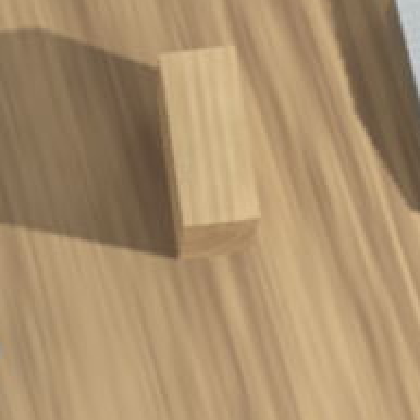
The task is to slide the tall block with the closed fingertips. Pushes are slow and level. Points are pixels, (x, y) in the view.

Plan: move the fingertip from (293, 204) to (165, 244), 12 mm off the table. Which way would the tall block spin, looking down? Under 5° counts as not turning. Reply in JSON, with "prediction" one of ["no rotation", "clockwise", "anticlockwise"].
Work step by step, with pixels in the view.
In the view, it goes mostly left.
The center of mass is at (206, 155). Projected to the push's height, it's at (204, 167).
The push's line passes below the center of mass.
Pushing left, below the center of mass, turns it clockwise.
Answer: {"prediction": "clockwise"}
